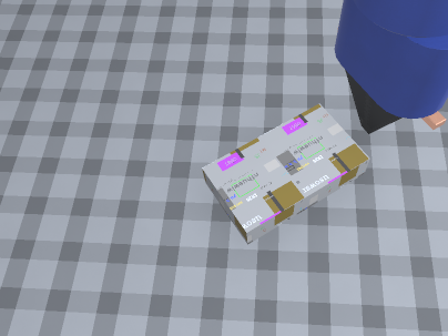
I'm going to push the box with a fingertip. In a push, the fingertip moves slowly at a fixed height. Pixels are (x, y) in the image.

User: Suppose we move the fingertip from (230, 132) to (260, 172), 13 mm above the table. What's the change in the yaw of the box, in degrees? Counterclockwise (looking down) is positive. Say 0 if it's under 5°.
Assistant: 19
